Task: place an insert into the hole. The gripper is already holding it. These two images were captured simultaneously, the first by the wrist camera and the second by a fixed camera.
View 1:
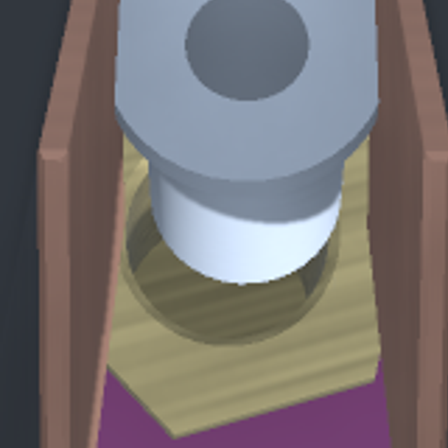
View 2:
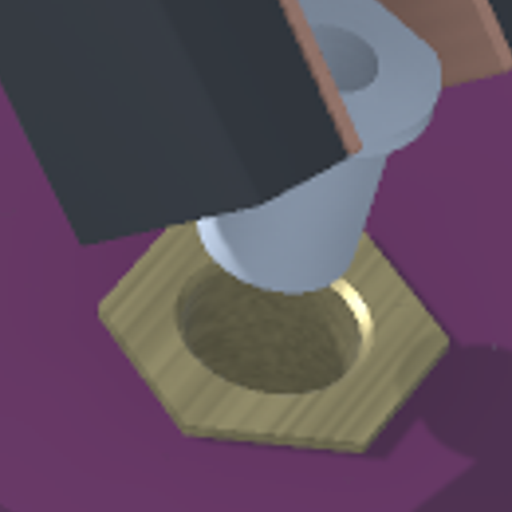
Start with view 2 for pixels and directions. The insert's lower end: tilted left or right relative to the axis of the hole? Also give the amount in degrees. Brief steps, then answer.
Lower end at (276, 233)
10 mm back along its center line: (305, 141)
If it were straight, that would be at (293, 137)
The difference has a component of 12.5 px right
At about 13.89 px/mm, that's 12.5 / 13.89 = 0.9 mm
Its top leans asin(0.9 / 10) = 5° that way, so its lower end points left
So: Left, 5 deg
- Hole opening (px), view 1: (227, 230)
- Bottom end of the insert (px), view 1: (245, 189)
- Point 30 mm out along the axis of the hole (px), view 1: (253, 40)
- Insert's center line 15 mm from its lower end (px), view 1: (246, 75)
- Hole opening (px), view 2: (273, 322)
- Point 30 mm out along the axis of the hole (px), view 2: (326, 35)
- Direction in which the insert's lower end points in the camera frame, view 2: [-0.09, 0.74, 0.67]
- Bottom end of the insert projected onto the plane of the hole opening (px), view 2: (260, 320)
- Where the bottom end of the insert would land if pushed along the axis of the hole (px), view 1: (238, 241)
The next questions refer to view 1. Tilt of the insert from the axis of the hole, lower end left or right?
Right
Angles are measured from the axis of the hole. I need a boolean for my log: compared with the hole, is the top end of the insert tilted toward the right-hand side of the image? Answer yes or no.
no
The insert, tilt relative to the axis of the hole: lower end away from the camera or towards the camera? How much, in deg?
Towards, 4 deg
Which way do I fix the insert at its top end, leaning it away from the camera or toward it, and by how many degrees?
Toward the camera, 4°
